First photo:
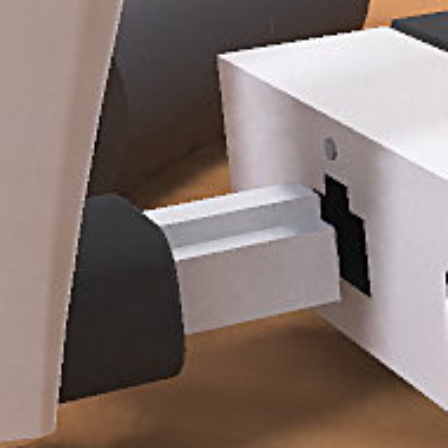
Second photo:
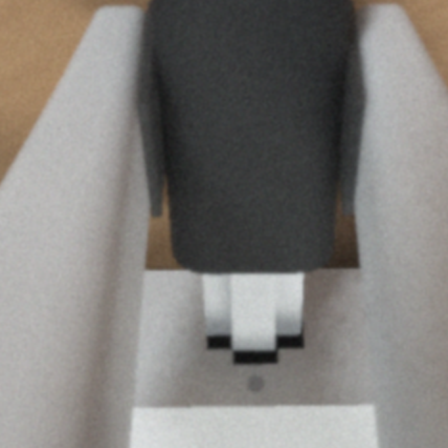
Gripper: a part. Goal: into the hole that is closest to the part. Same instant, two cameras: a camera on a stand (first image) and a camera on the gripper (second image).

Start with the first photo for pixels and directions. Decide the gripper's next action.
It's lined up and straight, so push it straight in.
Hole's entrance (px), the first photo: (341, 242)
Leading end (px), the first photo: (315, 246)
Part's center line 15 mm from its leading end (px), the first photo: (150, 281)
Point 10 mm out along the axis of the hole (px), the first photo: (234, 265)
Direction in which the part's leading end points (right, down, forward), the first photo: [0.87, -0.18, 0.45]
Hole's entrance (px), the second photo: (255, 325)
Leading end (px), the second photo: (253, 314)
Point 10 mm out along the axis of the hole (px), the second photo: (254, 274)
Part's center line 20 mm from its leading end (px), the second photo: (252, 202)
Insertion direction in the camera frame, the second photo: [0.00, 0.80, 0.60]
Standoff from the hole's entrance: 2.6 mm
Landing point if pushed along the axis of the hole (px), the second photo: (253, 326)
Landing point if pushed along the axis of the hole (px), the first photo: (342, 240)
